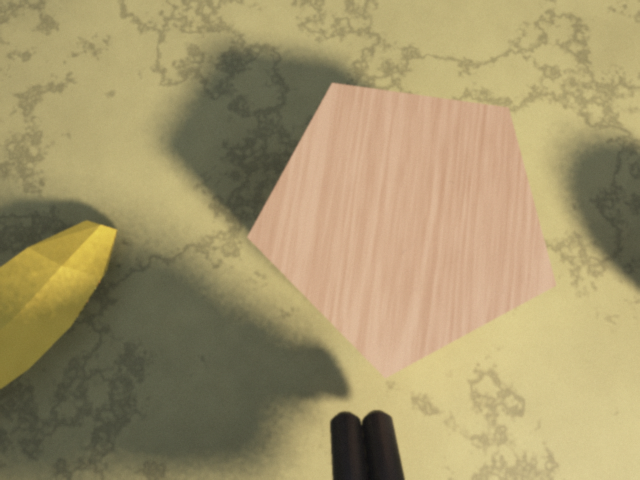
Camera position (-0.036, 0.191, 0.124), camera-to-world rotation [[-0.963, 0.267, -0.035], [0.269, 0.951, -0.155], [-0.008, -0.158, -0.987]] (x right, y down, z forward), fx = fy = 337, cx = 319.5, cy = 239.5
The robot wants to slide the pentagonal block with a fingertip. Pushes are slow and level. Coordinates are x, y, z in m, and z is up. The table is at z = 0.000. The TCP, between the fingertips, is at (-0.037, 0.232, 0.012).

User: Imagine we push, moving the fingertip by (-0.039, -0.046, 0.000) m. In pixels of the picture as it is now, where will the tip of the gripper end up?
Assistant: (432, 243)

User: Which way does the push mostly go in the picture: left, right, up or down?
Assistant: up

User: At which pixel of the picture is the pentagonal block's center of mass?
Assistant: (389, 227)

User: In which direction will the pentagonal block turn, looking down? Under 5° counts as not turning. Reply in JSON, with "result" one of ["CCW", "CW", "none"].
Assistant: {"result": "CCW"}

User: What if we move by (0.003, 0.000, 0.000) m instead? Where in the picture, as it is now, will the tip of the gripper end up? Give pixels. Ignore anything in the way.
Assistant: (351, 422)

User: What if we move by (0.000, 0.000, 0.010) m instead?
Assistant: (363, 431)
